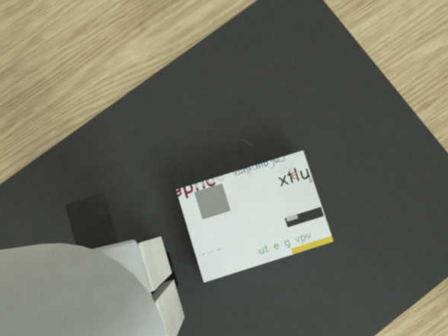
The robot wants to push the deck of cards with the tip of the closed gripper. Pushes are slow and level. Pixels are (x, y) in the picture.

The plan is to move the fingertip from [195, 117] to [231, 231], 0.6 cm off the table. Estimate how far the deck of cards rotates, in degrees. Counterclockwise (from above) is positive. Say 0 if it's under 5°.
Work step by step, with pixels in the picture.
In the picture, it goes mostly down.
The center of mass is at [253, 215].
The push's line passes left of the center of mass.
Pushing down, left of the center of mass, turns it counterclockwise.
Answer: 30
